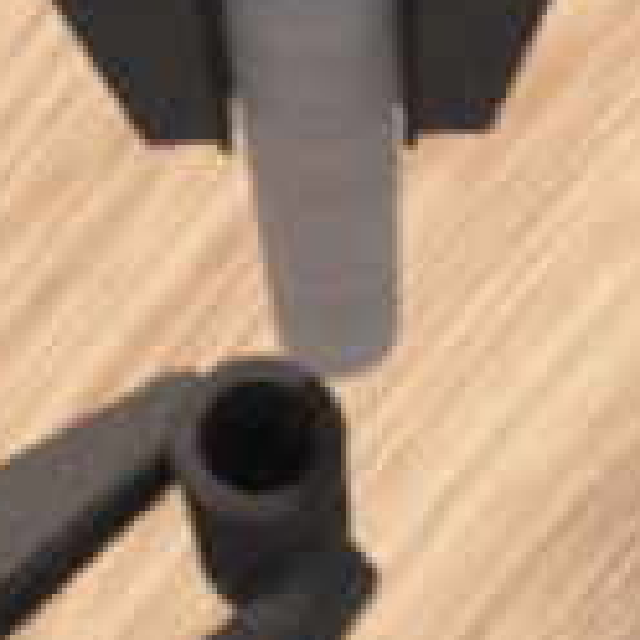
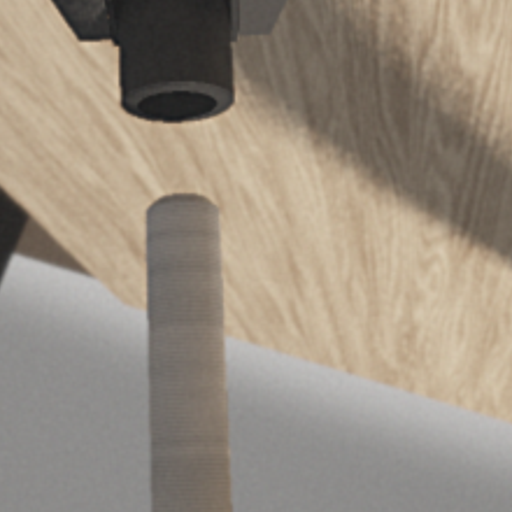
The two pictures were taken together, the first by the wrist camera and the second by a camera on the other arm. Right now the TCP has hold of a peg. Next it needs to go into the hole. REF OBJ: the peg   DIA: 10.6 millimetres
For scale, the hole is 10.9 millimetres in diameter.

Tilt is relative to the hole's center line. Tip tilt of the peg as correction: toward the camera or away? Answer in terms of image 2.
As correction, the tip should be tilted 1.6° toward the camera.

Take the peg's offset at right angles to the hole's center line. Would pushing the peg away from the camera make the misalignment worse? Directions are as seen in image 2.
Yes

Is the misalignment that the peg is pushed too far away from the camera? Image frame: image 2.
Yes
